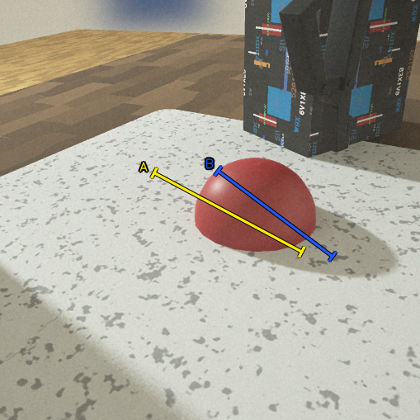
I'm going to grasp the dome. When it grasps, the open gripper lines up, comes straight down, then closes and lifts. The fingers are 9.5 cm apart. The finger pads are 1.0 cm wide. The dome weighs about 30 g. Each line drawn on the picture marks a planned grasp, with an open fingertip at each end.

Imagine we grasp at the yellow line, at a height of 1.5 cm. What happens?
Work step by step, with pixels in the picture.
Open fingertips: (154, 172) and (301, 251)
Way in: clear.
The fingers overlap it by 0.7 cm from their tips.
They only catch its edge, so the first finger pushes it aside.
Answer: A finger catches its edge, and pushes it aside.
